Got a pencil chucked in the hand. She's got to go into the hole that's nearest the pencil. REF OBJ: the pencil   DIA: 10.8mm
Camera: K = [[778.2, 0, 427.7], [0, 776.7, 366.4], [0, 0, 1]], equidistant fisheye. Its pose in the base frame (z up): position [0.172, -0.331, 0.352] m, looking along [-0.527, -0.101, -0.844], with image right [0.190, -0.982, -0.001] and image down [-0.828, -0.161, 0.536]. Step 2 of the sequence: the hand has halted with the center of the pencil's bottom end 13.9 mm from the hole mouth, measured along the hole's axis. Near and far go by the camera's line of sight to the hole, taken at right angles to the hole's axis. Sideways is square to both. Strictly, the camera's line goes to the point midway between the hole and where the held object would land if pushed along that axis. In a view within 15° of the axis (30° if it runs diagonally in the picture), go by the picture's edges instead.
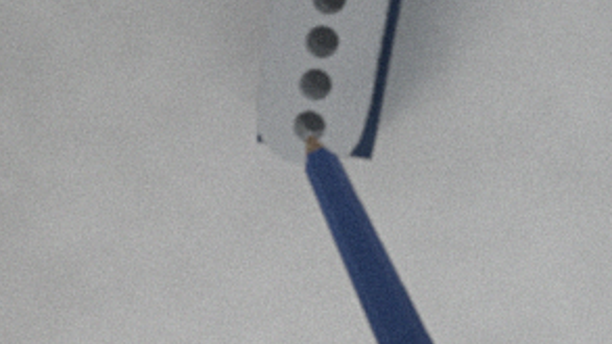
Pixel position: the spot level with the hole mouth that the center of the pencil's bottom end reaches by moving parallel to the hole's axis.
(312, 122)
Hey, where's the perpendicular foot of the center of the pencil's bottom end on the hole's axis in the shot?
(303, 137)
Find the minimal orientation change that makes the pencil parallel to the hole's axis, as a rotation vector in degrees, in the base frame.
[-19, 5, 0]
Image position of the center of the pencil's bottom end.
(307, 132)
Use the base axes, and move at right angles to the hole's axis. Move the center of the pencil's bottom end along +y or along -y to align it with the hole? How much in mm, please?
+y, 1.1 mm
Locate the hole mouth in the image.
(309, 126)
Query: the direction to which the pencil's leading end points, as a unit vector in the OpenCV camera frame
[-0.31, -0.63, 0.71]
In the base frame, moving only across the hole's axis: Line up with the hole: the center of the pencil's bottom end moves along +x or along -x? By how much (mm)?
-x, 1.7 mm
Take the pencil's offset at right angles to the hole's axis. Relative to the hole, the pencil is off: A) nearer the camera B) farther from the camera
A
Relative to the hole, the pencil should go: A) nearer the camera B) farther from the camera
B
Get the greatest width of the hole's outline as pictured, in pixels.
33 px
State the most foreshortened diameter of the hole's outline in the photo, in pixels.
31 px
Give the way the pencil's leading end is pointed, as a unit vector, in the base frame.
[0.09, 0.33, -0.94]
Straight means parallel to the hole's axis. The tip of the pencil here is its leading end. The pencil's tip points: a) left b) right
a
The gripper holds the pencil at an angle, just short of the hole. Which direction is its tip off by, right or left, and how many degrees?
Left, 20 degrees
